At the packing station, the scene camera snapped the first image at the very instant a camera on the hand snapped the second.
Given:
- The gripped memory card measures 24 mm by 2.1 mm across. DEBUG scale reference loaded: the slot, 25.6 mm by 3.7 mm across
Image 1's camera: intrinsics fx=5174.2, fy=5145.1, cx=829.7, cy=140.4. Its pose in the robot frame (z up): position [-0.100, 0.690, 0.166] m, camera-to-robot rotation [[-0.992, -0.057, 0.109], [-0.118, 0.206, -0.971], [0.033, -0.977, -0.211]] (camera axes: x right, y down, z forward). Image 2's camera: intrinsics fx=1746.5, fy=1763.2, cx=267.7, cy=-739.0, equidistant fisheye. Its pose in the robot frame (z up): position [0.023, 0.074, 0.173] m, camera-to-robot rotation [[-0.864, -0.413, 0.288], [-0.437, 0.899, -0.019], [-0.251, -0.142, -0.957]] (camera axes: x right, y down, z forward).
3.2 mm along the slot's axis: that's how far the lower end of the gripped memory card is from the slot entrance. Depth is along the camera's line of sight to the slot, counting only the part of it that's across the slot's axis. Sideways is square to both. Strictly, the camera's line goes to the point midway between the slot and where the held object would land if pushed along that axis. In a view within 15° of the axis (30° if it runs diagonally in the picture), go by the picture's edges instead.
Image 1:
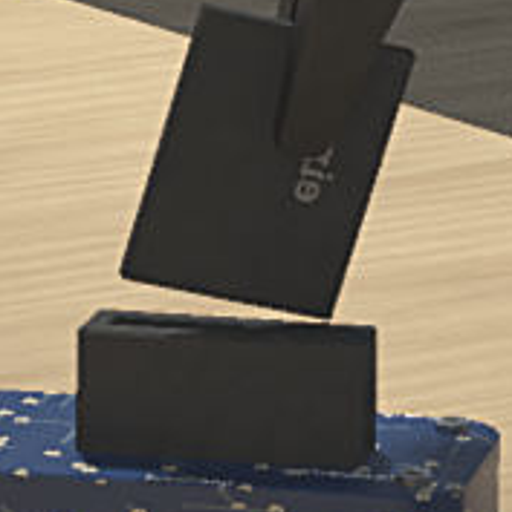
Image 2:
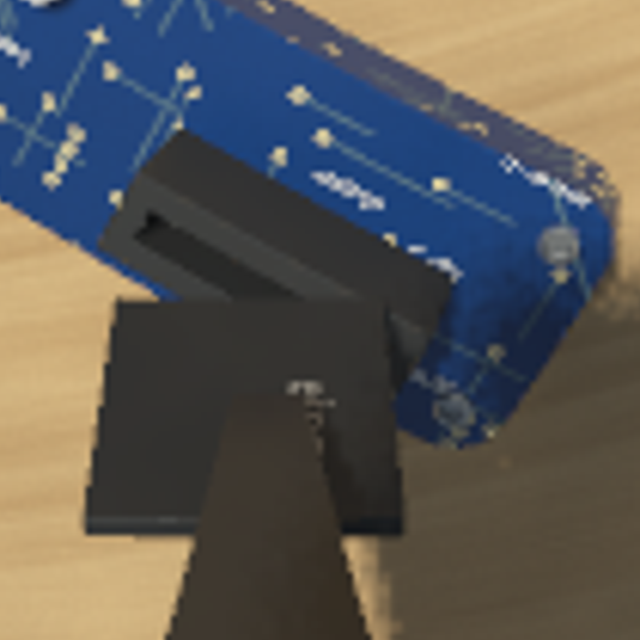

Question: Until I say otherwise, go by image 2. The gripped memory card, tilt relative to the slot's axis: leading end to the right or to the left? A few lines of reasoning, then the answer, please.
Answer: Leading end at (248, 307)
10 mm back along its center line: (247, 369)
If it were straight, that would be at (217, 353)
The difference has a component of 33.5 px to the right
At about 11.62 px/mm, that's 33.5 / 11.62 = 2.9 mm
Its rear end leans asin(2.9 / 10) = 17° that way, so its leading end points to the left
=> Left
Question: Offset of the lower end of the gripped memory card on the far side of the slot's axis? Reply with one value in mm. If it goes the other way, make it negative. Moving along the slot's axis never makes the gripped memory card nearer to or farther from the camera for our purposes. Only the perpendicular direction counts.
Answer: 0.0
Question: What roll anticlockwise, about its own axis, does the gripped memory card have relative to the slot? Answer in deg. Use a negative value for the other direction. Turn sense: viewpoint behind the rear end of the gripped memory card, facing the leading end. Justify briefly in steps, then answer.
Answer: Across its leading end, its midline runs from (115, 304) to (381, 305)
Matched to the slot, that would run from (127, 258) to (367, 351)
So it's rolled about 26° anticlockwise
=> 26
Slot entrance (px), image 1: (227, 326)
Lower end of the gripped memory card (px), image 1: (225, 297)
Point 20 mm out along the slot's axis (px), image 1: (229, 148)
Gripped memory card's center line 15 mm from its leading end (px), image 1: (264, 172)
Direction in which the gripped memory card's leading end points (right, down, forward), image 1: [-0.31, 0.92, 0.25]
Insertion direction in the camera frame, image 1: [-0.03, 0.98, 0.21]
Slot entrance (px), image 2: (260, 295)
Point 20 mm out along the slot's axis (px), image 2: (198, 389)
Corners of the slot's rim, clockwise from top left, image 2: (149, 212), (391, 346), (372, 374), (133, 241)
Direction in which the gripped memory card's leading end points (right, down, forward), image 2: [0.00, 0.00, 1.00]
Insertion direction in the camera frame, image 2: [0.25, 0.14, 0.96]
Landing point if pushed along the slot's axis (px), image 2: (257, 293)
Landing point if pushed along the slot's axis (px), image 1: (224, 326)
